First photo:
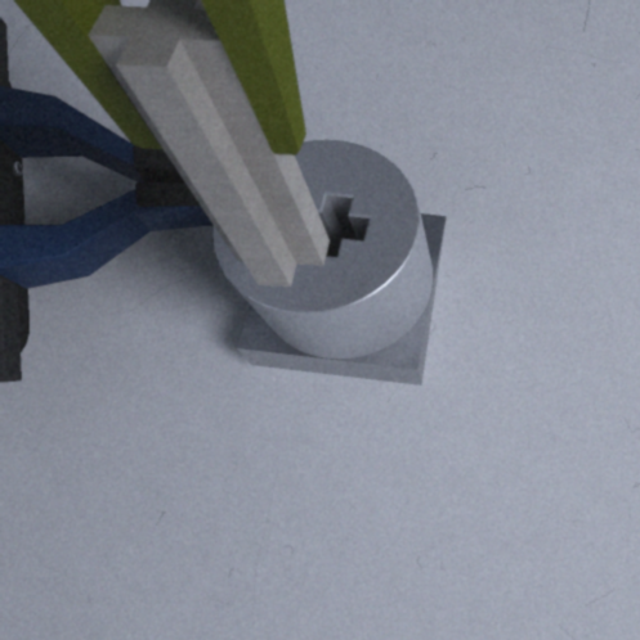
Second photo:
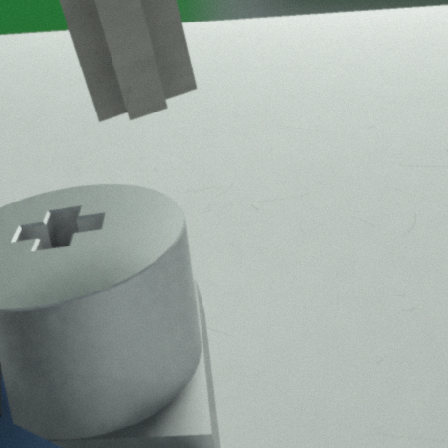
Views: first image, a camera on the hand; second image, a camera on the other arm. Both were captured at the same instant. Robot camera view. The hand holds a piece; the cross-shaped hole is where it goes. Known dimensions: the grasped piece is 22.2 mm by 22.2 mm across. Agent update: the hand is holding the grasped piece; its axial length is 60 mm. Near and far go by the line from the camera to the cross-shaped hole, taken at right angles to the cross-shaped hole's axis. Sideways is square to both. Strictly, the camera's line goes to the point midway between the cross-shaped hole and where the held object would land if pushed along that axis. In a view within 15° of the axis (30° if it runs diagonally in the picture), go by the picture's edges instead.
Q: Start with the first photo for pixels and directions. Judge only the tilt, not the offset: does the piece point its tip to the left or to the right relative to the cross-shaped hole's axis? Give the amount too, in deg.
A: left, 3°
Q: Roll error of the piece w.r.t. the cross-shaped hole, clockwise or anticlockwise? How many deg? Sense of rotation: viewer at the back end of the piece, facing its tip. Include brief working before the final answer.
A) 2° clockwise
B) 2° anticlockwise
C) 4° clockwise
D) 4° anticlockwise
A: Across its tip, its midline runs from [241, 249] to [326, 252]
Matched to the cross-shaped hole, that would run from [242, 246] to [325, 255]
So it's rolled about 4° anticlockwise
=> D
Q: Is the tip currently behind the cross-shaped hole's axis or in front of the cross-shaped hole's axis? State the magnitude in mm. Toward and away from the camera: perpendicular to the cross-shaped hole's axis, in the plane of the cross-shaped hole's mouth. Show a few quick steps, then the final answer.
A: The first photo: tip at [284, 251], cross-shaped hole at [331, 224]
The second photo: tip at [145, 101], cross-shaped hole at [58, 227]
Let g be the gap along the axis, d the offset away from the first photo's camera, and s the offset to the right in the first photo
s ≈ -15.3 mm
In the first photo it looks -1.8 mm out along the axis: 0.61 g + 0.79 d + 0.05 s = -1.8
In the second photo it looks 22.6 mm out along the axis: 0.92 g - 0.15 d + 0.37 s = 22.6
Solving: g = 27.1 mm, d = -22.2 mm
=> in front, 22.2 mm
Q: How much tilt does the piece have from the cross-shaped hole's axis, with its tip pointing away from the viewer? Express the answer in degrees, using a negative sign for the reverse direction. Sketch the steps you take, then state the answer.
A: If it were straight, the piece would be seen about 37° from end-on
It's seen about 43° from end-on
Its back end leans 43 - 37 = 6° away from the viewer, so its tip points toward the viewer
=> -6
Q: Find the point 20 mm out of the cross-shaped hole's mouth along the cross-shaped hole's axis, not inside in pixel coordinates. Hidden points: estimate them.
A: [312, 183]
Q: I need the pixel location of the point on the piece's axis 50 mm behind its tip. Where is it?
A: [191, 76]
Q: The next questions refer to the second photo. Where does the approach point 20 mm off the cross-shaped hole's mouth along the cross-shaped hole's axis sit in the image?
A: [39, 153]
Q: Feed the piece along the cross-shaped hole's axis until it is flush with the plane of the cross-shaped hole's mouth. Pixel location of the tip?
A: [162, 209]
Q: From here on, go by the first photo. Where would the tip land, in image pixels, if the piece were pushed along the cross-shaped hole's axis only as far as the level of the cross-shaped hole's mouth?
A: [315, 299]
